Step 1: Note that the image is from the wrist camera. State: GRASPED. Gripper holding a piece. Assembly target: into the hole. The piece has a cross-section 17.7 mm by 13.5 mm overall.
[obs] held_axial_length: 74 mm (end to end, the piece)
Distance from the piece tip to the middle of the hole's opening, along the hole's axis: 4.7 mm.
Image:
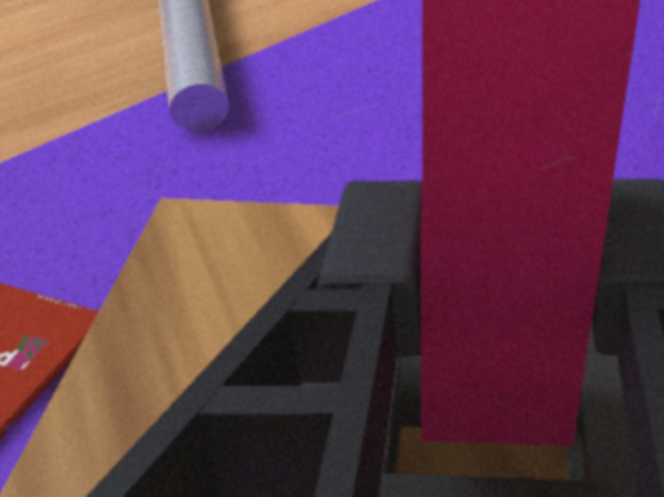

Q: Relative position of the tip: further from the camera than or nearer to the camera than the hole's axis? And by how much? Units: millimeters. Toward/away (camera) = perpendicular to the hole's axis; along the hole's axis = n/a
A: 3 mm nearer
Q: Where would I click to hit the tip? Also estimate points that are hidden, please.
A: (496, 398)
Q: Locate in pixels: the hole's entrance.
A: (488, 403)
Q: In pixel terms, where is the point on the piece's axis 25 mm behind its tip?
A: (508, 248)
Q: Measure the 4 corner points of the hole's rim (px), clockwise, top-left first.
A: (401, 337), (577, 343), (589, 480), (383, 473)
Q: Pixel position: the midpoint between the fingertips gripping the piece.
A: (506, 215)
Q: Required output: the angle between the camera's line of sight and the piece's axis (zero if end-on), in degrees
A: 37
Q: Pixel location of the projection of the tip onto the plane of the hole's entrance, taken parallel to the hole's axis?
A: (495, 422)
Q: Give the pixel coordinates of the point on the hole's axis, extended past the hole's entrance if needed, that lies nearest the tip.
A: (490, 379)
